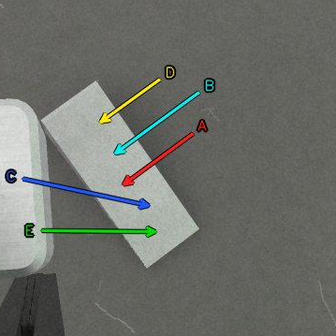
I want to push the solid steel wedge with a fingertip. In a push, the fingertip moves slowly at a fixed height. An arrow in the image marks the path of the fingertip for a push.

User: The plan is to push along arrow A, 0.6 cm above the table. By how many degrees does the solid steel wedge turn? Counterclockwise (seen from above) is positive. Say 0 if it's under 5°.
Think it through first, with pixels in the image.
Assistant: The push goes from (192, 134) to (124, 184).
In the image, it goes mostly left.
The center of mass is at (107, 159).
The push's line passes below the center of mass.
Pushing left, below the center of mass, turns it clockwise.
Answer: -33
